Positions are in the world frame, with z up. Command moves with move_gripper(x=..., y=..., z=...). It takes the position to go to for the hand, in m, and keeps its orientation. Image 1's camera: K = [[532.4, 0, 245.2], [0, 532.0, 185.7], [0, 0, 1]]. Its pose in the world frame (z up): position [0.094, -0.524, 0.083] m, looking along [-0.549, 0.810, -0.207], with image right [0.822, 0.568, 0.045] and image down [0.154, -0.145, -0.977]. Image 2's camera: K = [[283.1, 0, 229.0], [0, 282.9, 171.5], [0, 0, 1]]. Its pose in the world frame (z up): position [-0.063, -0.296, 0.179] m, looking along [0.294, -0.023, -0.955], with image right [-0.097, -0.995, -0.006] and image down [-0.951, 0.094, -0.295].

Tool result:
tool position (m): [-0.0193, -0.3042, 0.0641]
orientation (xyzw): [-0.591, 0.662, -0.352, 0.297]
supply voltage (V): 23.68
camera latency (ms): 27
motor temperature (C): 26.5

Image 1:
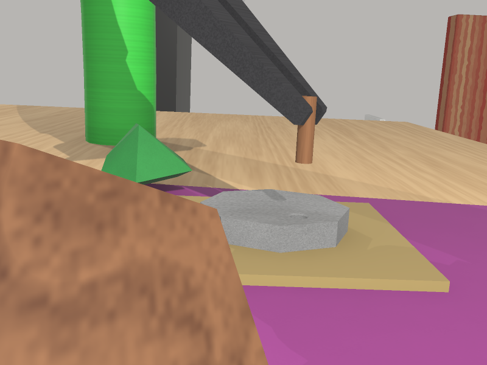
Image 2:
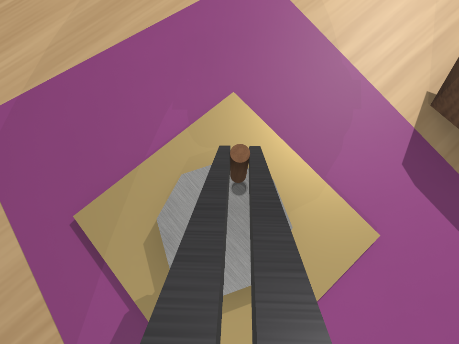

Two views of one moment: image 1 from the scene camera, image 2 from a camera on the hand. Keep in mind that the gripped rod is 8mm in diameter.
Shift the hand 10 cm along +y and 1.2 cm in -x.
move_gripper(x=-0.0313, y=-0.2042, z=0.0641)
